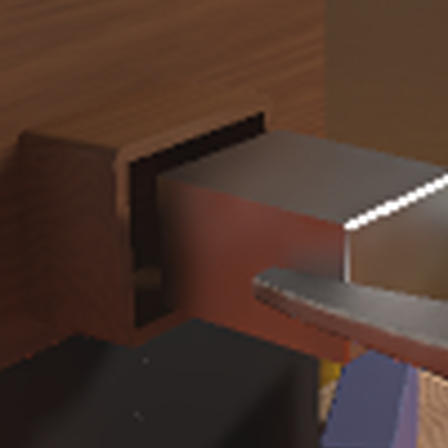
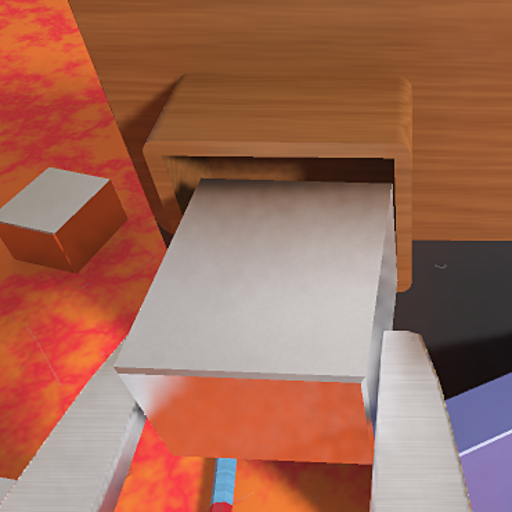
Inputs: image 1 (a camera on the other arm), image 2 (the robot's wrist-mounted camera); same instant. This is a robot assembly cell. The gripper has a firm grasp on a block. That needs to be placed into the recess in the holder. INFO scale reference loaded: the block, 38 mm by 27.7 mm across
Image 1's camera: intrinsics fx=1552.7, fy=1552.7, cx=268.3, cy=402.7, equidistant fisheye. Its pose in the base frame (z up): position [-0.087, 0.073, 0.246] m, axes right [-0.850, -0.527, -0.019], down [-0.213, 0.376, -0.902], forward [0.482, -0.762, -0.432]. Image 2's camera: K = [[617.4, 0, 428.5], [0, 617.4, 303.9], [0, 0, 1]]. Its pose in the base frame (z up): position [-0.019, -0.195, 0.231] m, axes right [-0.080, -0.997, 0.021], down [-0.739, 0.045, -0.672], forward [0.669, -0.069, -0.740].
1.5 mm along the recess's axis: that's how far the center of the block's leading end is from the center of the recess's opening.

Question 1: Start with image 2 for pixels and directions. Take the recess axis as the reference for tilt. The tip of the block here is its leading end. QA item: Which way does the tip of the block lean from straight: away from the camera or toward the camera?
The tip leans 2.3° toward the camera.
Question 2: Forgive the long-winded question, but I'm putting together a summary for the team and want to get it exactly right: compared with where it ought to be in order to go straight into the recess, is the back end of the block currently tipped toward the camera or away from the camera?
Away
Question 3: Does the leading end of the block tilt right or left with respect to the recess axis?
right
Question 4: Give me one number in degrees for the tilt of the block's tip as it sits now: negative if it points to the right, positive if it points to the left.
-2.9°
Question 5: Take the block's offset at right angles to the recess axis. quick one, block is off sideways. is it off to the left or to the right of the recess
to the right
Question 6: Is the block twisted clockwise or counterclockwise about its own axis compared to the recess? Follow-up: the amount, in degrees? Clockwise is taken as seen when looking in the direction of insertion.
1.2° counterclockwise
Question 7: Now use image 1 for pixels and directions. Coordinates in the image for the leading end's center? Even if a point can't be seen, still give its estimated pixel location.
(218, 214)
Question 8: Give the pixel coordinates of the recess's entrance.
(202, 217)
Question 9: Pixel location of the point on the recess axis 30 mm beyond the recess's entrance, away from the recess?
(323, 243)
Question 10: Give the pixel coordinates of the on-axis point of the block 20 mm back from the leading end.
(295, 235)
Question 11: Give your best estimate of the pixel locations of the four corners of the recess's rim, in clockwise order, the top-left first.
(126, 163), (265, 110), (268, 264), (135, 331)
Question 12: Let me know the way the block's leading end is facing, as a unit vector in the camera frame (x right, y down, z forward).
[-0.78, -0.28, 0.56]
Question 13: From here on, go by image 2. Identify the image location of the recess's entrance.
(291, 225)
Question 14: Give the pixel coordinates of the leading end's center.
(307, 230)
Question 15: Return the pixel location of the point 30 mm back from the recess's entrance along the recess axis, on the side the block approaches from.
(268, 332)
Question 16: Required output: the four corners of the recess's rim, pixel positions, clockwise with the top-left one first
(161, 155), (394, 158), (397, 282), (205, 281)
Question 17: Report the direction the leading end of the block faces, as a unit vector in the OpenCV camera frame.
[0.05, -0.76, 0.65]
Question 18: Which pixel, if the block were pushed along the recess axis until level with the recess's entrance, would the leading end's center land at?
(307, 226)
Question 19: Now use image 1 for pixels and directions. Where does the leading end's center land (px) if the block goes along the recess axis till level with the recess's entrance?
(213, 212)
